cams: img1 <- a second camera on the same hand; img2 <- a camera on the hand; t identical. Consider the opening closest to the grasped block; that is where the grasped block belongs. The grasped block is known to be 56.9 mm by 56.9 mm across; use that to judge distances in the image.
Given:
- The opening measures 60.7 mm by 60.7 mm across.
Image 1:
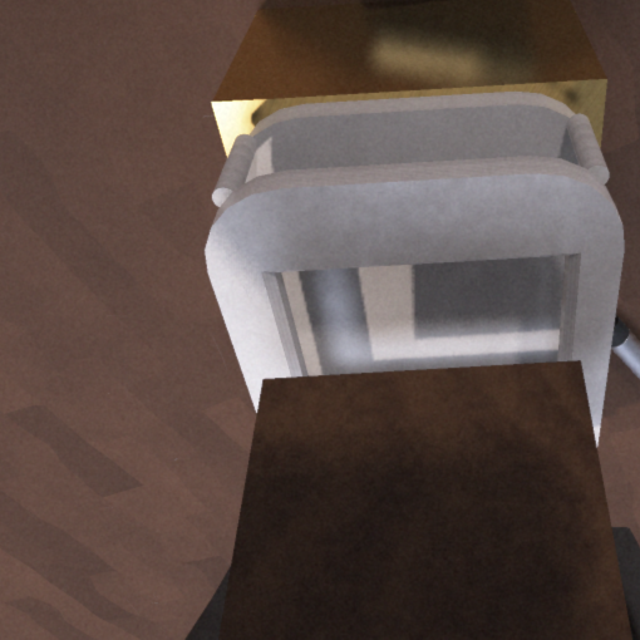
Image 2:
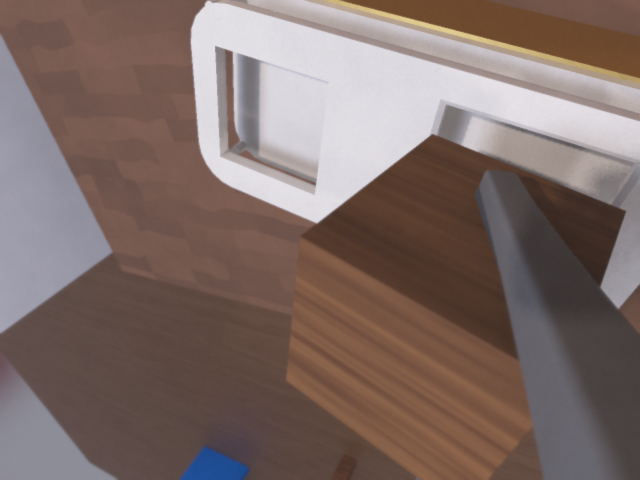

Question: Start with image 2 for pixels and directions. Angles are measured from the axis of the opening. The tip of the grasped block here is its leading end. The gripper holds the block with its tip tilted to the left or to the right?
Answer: The tip is tilted to the right.
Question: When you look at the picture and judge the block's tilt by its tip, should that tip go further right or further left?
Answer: The tip should go further left.
